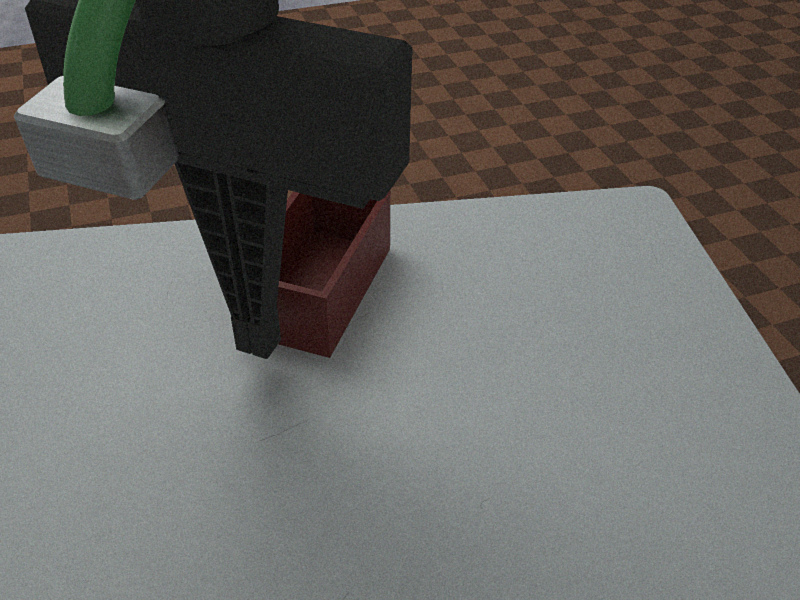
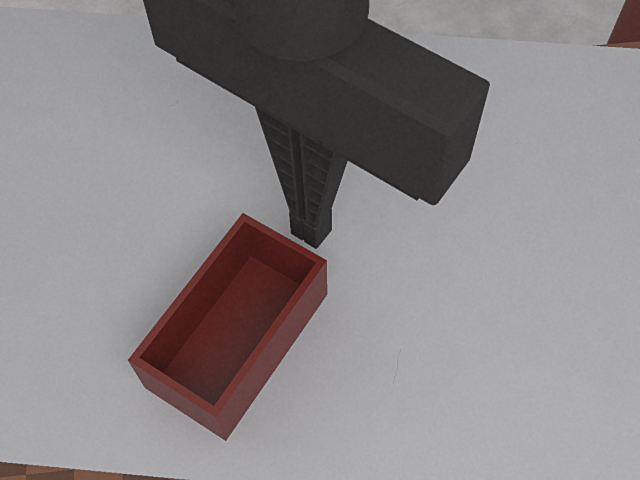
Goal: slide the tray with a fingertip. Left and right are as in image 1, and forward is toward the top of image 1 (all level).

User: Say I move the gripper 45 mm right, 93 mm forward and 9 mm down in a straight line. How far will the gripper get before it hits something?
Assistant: About 13 mm
